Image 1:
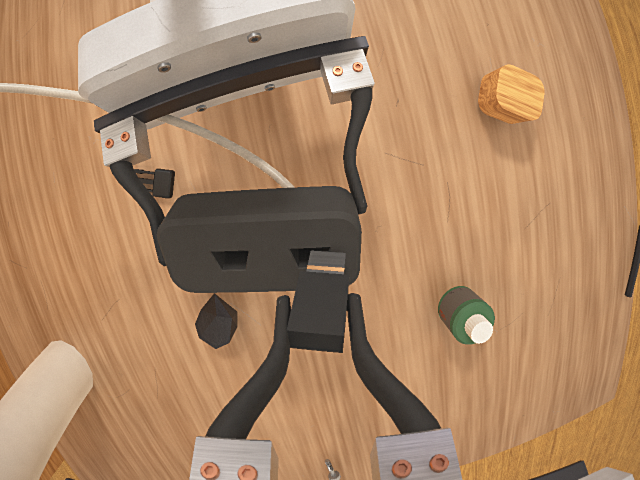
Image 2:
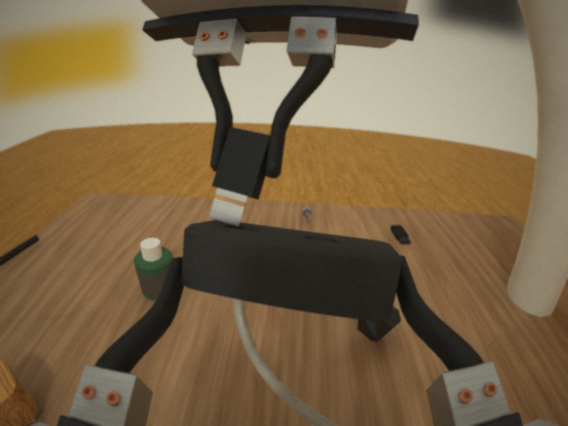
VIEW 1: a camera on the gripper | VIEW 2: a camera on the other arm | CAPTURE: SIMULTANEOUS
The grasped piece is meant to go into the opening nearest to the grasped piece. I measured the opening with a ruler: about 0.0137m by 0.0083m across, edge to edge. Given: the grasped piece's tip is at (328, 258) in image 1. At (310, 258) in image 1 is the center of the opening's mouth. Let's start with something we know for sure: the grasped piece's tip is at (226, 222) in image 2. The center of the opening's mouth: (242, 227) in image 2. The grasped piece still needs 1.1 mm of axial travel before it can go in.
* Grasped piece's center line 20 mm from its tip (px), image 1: (321, 304)
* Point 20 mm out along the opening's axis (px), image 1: (310, 298)
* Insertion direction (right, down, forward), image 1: [-0.03, -0.57, 0.82]
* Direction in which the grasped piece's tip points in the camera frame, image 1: [0.12, -0.66, 0.75]
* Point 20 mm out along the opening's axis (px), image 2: (248, 172)
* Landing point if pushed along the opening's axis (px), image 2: (226, 225)
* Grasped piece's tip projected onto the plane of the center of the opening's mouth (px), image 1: (328, 256)

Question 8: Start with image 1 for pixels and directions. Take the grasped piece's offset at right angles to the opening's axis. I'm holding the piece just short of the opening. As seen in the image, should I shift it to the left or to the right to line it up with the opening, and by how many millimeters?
To the left, 6.2 mm

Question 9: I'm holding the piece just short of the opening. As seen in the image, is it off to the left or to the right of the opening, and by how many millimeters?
To the right, 6.2 mm

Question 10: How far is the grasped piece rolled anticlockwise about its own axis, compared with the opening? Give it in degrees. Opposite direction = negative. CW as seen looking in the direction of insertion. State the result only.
-0.8

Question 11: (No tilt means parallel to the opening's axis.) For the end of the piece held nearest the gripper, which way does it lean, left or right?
left

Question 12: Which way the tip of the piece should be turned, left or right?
It should be turned to the left.

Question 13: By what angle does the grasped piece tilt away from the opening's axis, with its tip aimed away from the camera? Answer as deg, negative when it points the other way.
-6.4

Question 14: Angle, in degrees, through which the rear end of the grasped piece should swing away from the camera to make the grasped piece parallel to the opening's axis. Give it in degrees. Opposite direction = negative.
-6.4
